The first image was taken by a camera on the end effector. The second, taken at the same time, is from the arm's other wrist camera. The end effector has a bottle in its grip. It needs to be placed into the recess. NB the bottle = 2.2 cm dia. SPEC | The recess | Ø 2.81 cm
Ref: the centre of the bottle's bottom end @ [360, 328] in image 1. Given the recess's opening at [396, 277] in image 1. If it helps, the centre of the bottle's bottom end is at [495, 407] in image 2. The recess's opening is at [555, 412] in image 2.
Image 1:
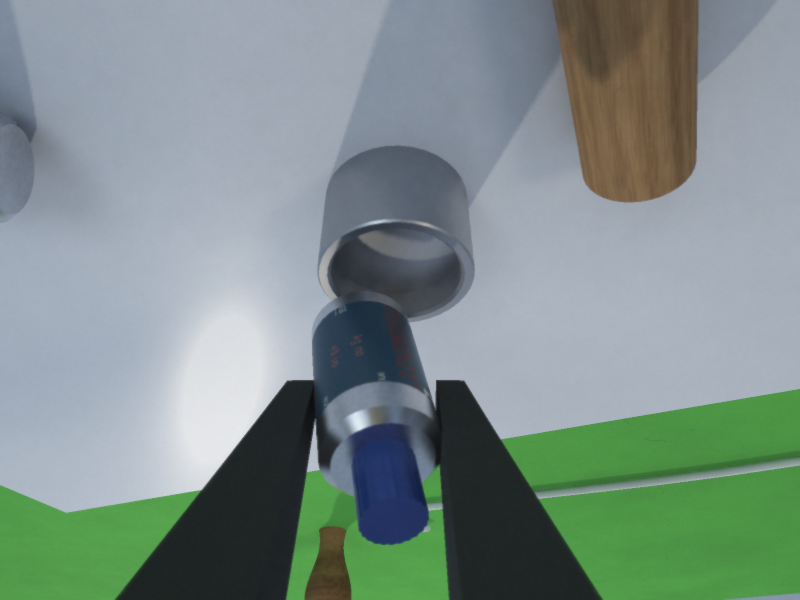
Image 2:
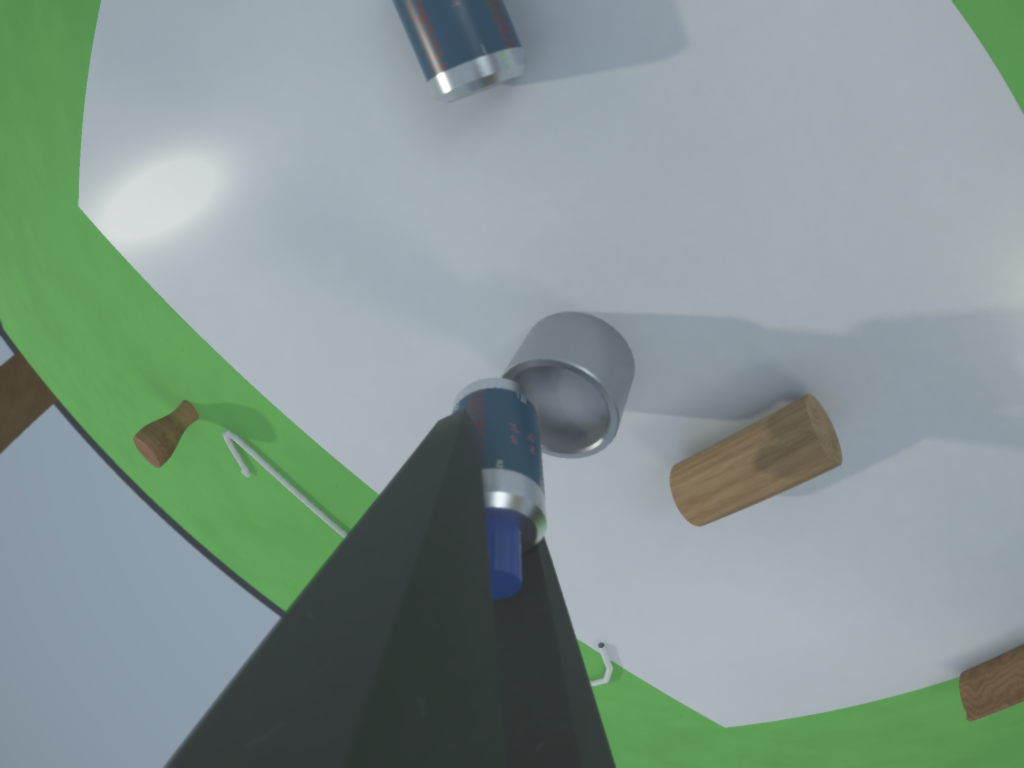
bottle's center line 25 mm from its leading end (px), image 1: [372, 401]
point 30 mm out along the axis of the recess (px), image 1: [395, 401]
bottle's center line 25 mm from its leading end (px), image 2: [494, 478]
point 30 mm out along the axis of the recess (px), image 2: [514, 497]
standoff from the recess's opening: 0.43 cm
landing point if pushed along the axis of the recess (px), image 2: [501, 397]
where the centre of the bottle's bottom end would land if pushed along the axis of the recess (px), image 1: [361, 313]
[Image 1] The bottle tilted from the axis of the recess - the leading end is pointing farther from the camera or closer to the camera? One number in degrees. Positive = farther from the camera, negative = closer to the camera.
20
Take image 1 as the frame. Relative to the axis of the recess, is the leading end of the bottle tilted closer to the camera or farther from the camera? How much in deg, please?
20° farther
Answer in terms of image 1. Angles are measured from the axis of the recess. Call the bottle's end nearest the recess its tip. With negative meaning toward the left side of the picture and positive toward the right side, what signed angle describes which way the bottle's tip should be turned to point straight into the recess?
+8°
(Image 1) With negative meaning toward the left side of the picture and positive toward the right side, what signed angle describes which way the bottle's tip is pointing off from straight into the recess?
-8°
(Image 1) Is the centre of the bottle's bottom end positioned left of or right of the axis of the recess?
left
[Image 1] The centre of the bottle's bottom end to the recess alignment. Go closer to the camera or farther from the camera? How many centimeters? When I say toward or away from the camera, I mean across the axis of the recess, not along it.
1.29 cm closer
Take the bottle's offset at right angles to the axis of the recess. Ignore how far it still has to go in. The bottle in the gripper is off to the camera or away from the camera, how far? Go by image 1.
Away from the camera, 12.9 mm.
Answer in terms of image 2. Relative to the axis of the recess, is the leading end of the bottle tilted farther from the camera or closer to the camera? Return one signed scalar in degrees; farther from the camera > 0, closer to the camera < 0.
10
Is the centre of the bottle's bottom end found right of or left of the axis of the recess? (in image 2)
left
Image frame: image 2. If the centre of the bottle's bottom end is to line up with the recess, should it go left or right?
right
